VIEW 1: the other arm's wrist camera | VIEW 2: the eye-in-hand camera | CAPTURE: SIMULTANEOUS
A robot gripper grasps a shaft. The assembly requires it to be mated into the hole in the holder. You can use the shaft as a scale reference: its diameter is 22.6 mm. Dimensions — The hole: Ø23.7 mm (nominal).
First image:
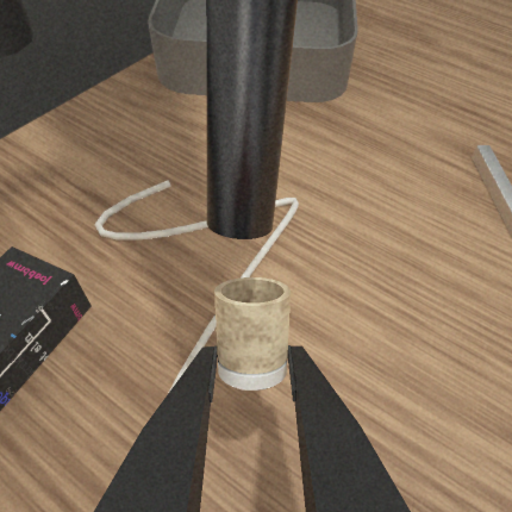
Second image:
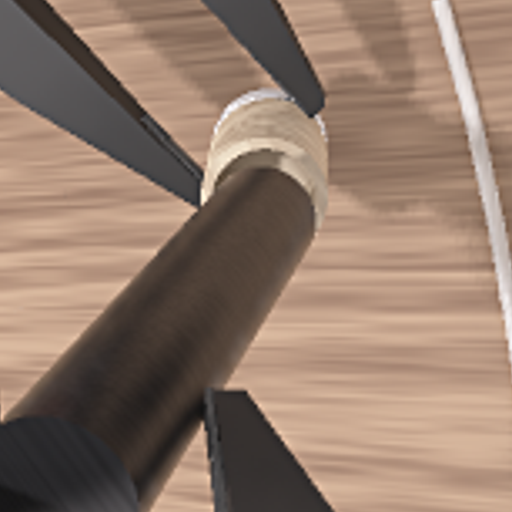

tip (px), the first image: (240, 223)
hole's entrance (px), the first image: (252, 290)
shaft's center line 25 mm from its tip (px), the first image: (244, 144)
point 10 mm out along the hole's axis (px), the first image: (252, 264)
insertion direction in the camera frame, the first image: [-0.01, 0.86, 0.51]
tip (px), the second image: (262, 220)
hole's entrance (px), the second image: (263, 199)
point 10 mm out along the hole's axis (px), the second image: (262, 216)
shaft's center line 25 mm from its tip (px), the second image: (232, 259)
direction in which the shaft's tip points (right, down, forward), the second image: [0.33, -0.44, 0.84]
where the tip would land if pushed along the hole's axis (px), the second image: (266, 175)
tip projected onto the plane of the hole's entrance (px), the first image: (241, 294)

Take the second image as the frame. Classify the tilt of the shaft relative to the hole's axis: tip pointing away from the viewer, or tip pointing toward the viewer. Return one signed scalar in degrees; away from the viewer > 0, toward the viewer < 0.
4

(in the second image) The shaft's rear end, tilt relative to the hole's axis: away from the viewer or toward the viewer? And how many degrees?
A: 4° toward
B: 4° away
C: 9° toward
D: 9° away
A

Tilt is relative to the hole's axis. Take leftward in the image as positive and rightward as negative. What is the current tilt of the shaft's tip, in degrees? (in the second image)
-11°

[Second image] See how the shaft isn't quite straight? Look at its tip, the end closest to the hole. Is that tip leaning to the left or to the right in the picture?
Right

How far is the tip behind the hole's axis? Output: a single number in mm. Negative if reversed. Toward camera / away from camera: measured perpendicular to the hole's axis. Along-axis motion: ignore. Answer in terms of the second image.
-5.6
